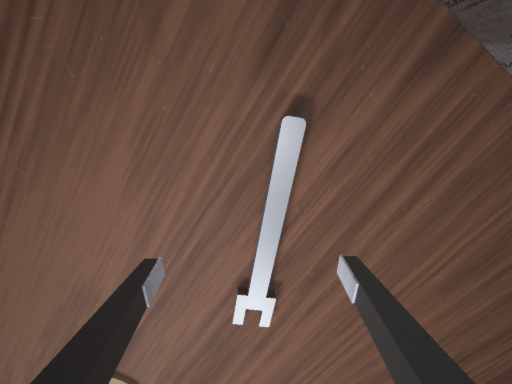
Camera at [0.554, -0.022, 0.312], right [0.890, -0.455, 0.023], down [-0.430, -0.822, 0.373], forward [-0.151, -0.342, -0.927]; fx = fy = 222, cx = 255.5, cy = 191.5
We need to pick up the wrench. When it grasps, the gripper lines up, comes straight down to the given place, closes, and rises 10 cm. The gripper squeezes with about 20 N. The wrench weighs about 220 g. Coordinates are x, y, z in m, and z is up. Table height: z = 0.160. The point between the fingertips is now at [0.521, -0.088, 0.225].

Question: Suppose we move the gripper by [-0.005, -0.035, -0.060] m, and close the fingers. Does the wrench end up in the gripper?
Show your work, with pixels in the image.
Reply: Open fingertips: [212, 247] and [319, 246]
Their height above the table: 0.005 m
Way in: clear.
The fingers overlap it by 0.004 m from their tips.
Width at the pads: 0.016 m
Once gripped, the pads press on it head-on.
Weight: about 220 g
Center of mass: [266, 247], 0.001 m horizontally from the middle of where it's gripped
The pads can hold that.
Answer: Yes

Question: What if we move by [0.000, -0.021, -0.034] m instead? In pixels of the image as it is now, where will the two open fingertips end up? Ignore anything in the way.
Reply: [201, 252] and [329, 251]

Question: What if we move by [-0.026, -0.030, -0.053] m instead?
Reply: [183, 259] and [294, 257]

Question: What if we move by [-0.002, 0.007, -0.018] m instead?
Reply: [164, 236] and [319, 234]

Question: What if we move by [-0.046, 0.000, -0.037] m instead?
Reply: [127, 253] and [254, 252]

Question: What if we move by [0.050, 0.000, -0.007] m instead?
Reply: [255, 216] and [430, 215]

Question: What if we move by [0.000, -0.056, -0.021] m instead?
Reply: [226, 304] and [354, 302]

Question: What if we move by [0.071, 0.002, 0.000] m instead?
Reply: [297, 200] and [489, 199]
